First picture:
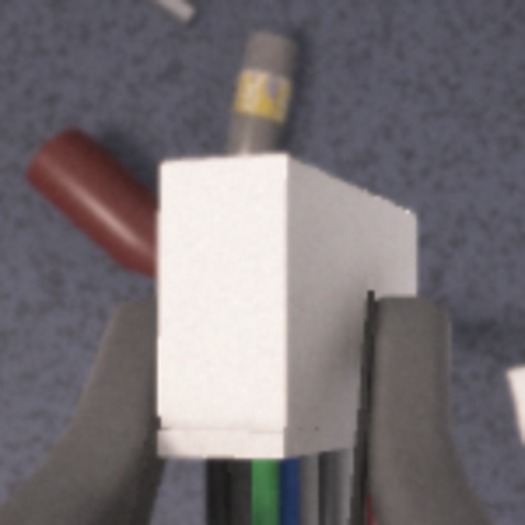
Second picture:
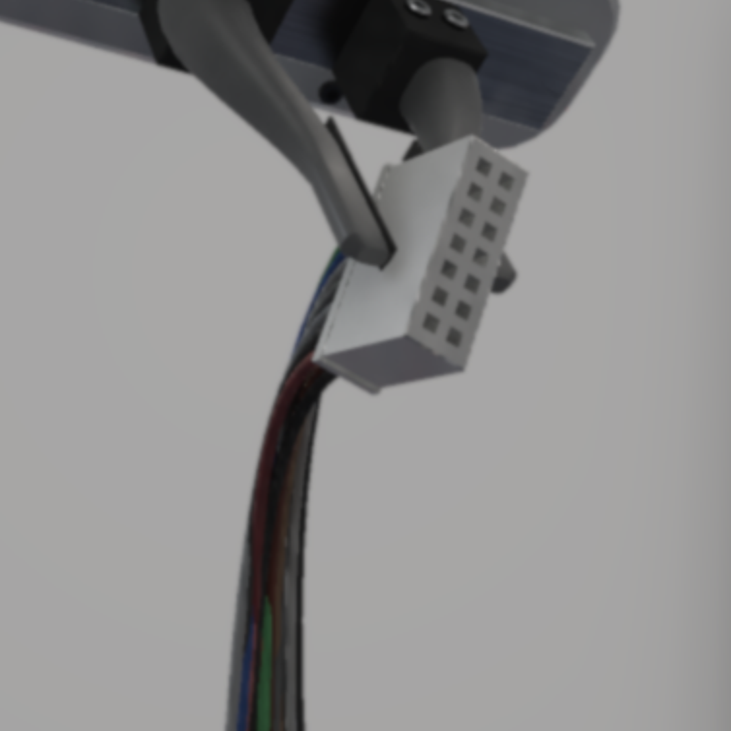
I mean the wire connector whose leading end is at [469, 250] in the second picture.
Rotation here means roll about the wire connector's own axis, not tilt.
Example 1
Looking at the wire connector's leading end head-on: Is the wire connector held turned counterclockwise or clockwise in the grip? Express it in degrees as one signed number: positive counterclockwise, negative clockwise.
-17
